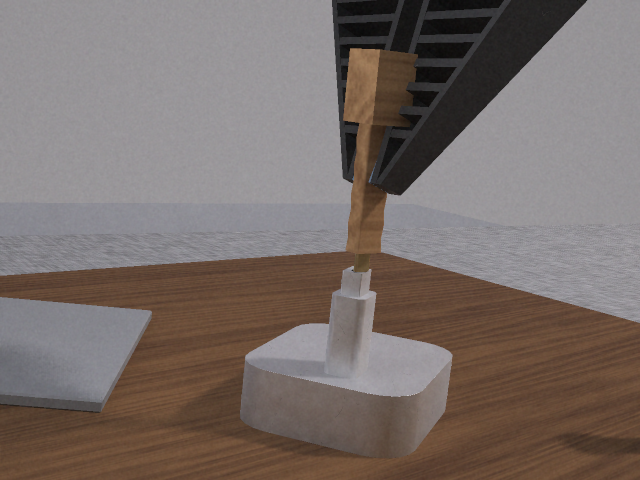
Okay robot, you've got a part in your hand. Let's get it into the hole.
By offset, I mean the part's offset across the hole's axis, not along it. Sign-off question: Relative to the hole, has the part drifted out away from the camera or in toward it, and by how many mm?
In toward the camera, 2.3 mm
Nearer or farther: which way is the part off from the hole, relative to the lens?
Nearer
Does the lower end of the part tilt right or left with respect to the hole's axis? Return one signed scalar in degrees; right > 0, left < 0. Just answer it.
0.6
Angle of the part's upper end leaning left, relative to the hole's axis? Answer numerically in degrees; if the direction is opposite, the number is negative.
0.6
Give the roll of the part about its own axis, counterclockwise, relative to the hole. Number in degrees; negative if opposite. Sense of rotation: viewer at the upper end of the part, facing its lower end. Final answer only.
-33.3
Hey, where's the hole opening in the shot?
(357, 269)
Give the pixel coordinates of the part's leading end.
(361, 271)
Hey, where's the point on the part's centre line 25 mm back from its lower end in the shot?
(371, 175)
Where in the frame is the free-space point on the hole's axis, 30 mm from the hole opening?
(370, 155)
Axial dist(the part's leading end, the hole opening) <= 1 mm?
yes
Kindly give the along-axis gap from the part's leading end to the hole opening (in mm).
0.2 mm
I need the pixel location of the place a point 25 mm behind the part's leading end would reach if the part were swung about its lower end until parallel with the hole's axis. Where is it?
(372, 175)
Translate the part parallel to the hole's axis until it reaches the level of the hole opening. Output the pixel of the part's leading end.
(361, 272)
